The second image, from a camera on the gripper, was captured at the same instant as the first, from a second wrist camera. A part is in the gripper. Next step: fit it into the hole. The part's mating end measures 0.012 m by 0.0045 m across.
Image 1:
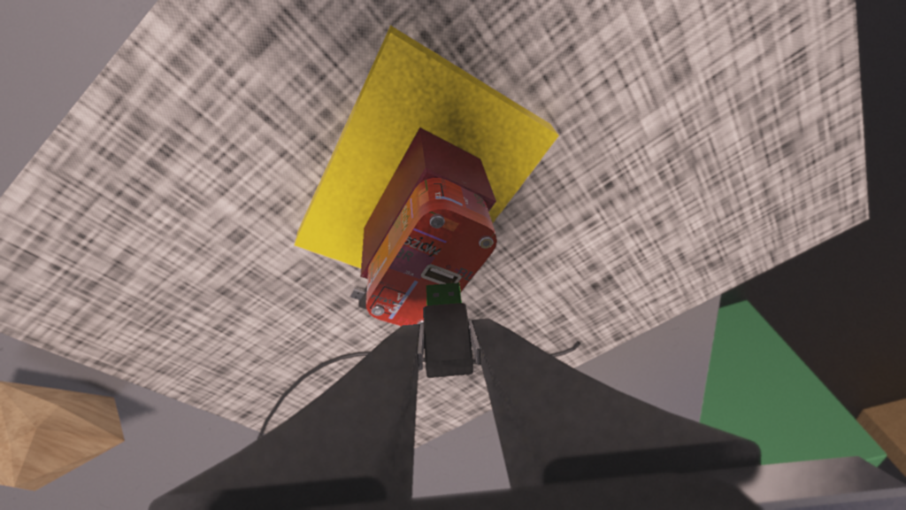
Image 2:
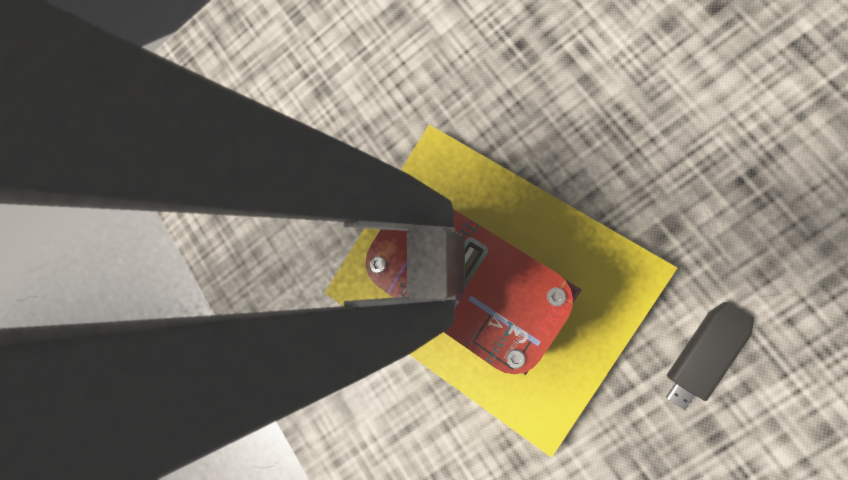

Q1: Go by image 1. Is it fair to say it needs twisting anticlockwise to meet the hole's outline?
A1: No

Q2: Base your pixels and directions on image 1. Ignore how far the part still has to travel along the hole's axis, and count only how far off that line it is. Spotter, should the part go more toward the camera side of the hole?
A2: No

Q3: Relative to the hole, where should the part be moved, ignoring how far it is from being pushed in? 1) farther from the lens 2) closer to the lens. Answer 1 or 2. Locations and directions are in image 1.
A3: 1

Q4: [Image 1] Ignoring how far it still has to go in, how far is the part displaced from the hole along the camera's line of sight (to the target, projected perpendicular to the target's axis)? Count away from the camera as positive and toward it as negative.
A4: -1.2 mm

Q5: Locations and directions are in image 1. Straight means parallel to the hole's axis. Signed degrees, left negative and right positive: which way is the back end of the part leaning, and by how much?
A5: -2°
